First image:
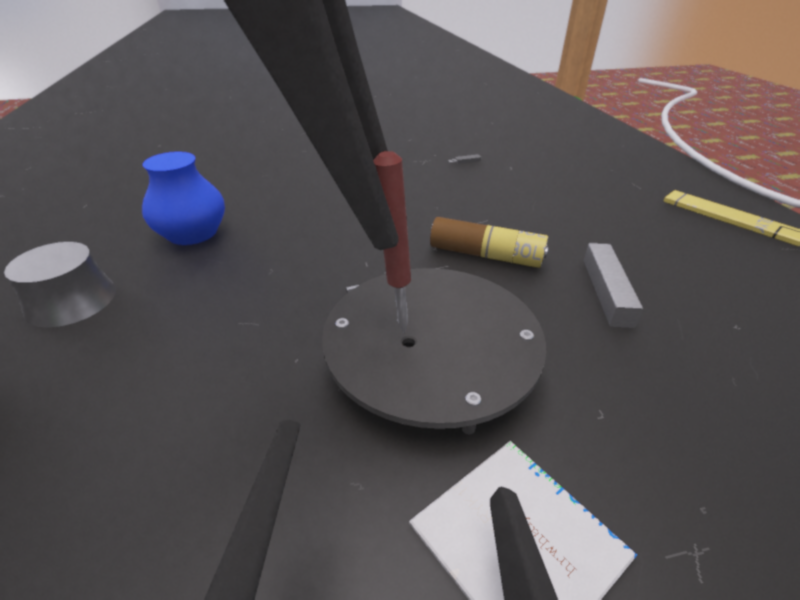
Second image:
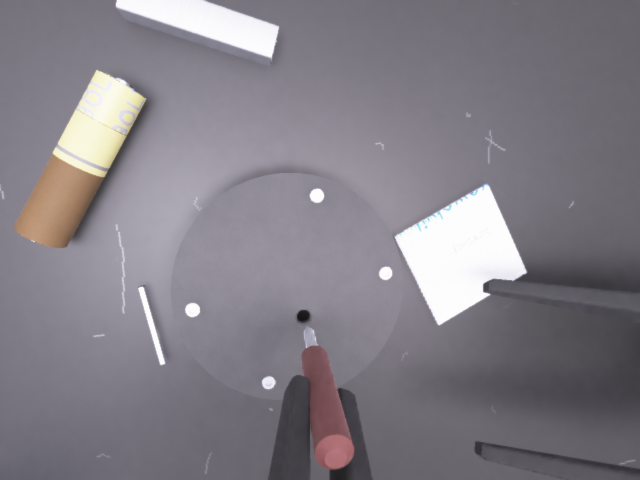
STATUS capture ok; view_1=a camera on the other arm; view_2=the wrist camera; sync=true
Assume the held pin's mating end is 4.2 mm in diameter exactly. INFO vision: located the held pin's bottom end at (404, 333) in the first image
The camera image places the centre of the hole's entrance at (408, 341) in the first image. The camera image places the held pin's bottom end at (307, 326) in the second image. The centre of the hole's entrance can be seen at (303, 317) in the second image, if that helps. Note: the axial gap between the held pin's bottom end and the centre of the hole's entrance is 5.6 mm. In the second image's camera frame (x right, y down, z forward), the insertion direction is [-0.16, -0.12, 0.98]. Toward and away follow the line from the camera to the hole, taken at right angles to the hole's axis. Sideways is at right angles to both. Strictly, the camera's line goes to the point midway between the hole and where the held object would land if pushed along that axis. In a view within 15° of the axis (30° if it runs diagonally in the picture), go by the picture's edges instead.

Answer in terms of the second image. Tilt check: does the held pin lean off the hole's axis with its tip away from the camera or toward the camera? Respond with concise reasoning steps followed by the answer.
If it were straight, the held pin would be seen about 20° from end-on
It's seen about 24° from end-on
Its rear end leans 24 - 20 = 4° away from the camera, so its tip points toward the camera
Answer: toward

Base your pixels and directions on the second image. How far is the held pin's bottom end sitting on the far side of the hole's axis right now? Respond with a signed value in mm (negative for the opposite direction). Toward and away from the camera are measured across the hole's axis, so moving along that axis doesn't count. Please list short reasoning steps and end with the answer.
The second image: tip at (307, 326), hole at (303, 317)
The first image: tip at (404, 333), hole at (408, 341)
Let g be the gap along the axis, d the offset away from the second image's camera, and s the offset to the right in the second image
s ≈ -0.1 mm
In the second image it looks 4.0 mm out along the axis: 0.33 g + 0.95 d = 4.0
In the first image it looks 3.3 mm out along the axis: 0.72 g - 0.37 d - 0.59 s = 3.3
Solving: g = 5.7 mm, d = 2.2 mm
Answer: 2.2
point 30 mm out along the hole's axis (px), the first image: (410, 283)
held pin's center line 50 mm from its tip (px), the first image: (393, 221)
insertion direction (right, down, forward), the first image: [0.00, 0.78, 0.62]
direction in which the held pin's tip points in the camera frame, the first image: [0.08, 0.80, 0.60]
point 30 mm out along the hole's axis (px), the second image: (314, 344)
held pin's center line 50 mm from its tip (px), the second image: (323, 399)
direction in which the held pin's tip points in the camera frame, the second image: [-0.12, -0.20, 0.97]
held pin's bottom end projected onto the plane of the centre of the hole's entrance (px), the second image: (305, 322)
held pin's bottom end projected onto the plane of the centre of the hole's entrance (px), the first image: (404, 343)
